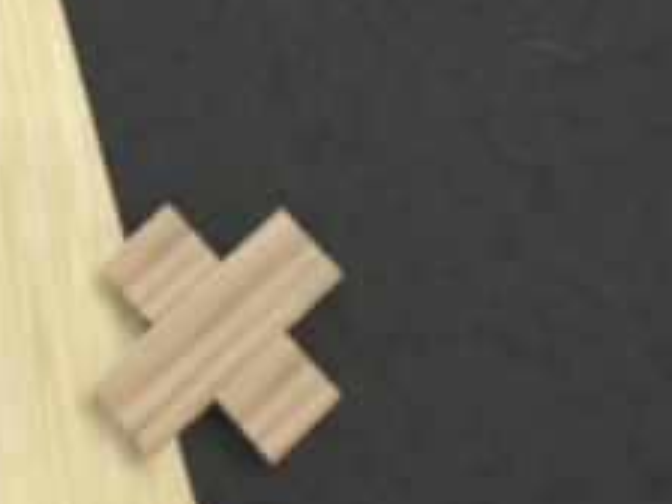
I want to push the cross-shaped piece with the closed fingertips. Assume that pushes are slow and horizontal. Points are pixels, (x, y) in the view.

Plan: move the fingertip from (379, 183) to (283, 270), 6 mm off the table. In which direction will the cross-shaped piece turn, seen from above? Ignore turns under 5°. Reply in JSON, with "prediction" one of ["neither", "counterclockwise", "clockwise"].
{"prediction": "neither"}
